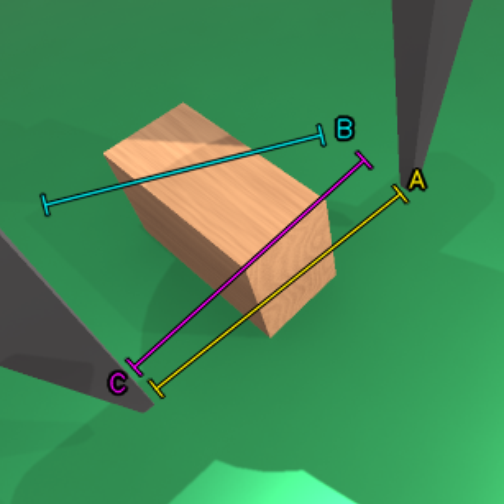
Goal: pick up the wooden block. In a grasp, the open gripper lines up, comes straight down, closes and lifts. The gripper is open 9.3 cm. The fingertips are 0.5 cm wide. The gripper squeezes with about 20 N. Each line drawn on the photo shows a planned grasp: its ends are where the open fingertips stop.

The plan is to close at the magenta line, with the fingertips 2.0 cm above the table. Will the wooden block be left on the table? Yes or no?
No
